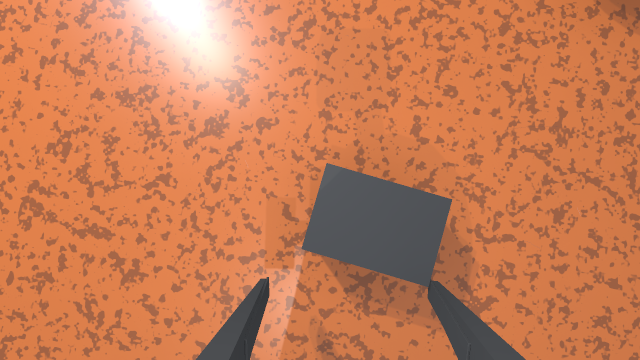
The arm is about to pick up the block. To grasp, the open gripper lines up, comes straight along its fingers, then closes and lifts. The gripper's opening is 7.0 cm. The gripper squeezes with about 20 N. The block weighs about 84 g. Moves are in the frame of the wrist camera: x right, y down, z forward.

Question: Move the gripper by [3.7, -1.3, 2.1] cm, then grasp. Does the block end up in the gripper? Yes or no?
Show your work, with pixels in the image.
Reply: Open fingertips: [349, 248] and [488, 249]
Their height above the table: 1.7 cm
Way in: a finger hits the block at [352, 263].
Answer: No
